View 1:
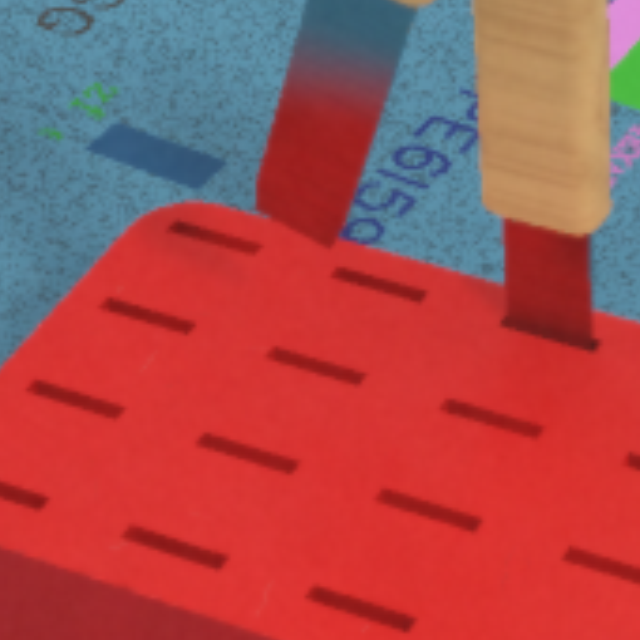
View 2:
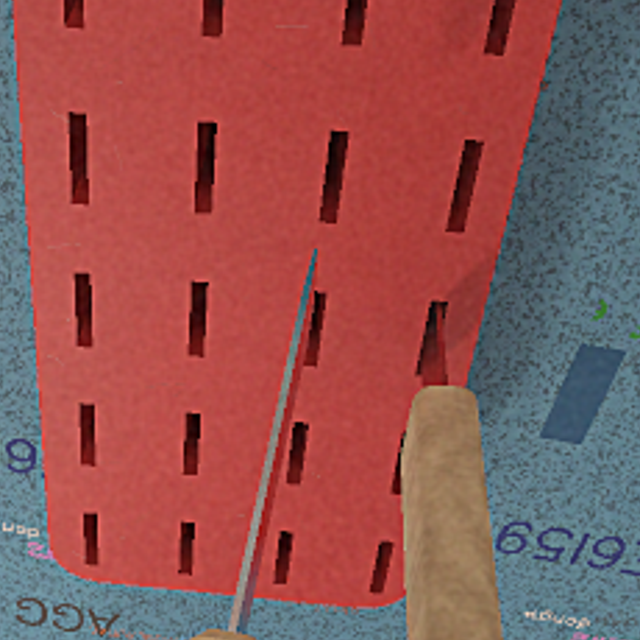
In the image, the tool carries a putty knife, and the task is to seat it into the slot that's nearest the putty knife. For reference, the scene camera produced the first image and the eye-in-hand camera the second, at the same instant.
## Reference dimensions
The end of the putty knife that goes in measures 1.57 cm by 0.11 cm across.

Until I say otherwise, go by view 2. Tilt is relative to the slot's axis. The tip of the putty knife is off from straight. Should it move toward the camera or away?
away
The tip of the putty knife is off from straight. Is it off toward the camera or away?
toward
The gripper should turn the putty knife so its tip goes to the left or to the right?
So the tip goes to the left.
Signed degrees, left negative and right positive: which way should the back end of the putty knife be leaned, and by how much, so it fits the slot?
+8.1°
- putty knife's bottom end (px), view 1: (293,228)
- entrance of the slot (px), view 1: (315,365)
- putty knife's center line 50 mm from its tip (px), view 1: (353,30)
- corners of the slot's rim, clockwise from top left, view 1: (273,345), (367,373), (358,386), (263,357)
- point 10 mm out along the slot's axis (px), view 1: (310,320)
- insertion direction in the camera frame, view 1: [0.02, 0.77, 0.64]
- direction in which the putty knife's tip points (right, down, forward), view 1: [-0.25, 0.57, 0.79]
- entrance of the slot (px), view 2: (333,178)
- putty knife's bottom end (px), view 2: (314,276)
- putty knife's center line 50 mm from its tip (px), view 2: (253,558)
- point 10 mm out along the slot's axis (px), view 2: (332,207)
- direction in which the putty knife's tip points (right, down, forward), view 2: [0.23, -0.89, 0.40]
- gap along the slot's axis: 31.5 mm
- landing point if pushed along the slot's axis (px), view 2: (318,178)
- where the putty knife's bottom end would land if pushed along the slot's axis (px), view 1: (308,375)
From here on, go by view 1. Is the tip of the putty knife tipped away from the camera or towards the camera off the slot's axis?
away
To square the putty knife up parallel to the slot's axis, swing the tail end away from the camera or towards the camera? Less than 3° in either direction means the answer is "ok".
away
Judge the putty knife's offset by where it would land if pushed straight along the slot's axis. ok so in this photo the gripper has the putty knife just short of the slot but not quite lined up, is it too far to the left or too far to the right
too far to the left
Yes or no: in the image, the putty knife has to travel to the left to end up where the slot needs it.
No
